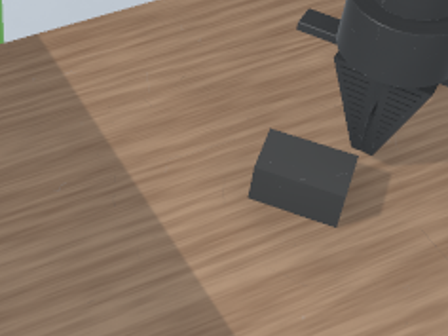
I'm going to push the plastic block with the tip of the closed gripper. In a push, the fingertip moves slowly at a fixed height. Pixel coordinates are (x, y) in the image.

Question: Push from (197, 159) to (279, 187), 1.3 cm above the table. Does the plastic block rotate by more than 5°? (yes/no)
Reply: yes
